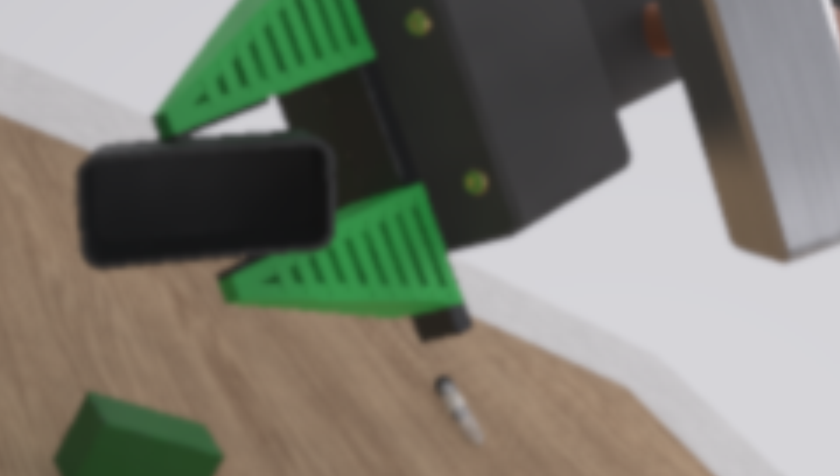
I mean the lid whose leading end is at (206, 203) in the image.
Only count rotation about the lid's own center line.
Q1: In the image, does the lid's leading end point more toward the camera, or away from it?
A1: Toward

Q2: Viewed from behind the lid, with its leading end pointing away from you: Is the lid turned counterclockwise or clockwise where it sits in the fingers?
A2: Counterclockwise
